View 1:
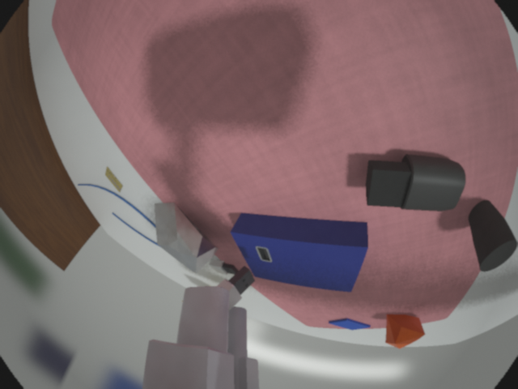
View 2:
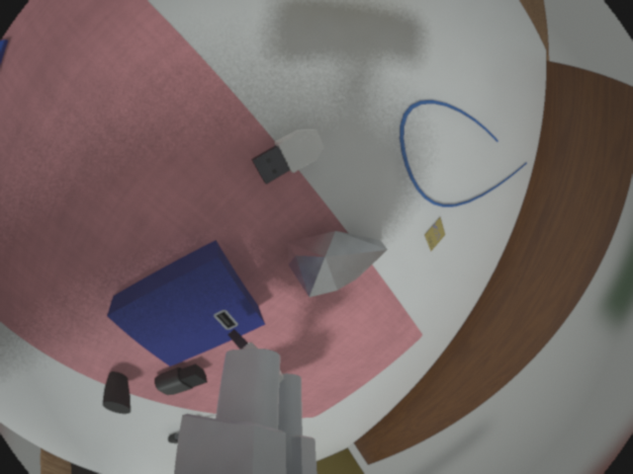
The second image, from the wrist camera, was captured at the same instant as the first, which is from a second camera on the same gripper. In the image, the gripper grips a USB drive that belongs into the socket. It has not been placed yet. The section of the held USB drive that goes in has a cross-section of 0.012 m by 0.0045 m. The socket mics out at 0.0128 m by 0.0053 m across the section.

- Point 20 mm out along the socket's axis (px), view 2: (233, 351)
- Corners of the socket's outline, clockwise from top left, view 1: (257, 247), (266, 248), (270, 261), (262, 259)
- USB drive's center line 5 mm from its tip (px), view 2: (242, 343)

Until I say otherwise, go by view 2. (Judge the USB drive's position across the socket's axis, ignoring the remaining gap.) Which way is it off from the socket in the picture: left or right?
Right

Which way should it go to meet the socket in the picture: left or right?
Left
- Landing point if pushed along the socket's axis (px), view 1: (258, 253)
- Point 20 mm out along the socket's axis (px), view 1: (251, 285)
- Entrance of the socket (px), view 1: (264, 254)
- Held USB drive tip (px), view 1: (249, 273)
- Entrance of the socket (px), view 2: (226, 320)

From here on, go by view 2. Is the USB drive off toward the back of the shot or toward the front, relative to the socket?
Toward the front

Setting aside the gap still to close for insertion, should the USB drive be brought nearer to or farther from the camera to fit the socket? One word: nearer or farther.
farther

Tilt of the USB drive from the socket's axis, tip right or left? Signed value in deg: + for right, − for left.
-21

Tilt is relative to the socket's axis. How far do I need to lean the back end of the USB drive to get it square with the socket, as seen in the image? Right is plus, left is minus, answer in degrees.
-21°
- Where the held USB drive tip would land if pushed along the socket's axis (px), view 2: (231, 317)
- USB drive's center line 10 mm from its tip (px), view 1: (236, 286)
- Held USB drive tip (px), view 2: (236, 336)

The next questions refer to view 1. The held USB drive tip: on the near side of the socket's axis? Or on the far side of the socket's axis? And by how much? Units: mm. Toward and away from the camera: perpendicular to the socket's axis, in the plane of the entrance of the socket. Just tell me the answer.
1.8 mm to the far side

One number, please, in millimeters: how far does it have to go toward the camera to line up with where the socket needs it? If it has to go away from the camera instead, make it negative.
+1.8 mm
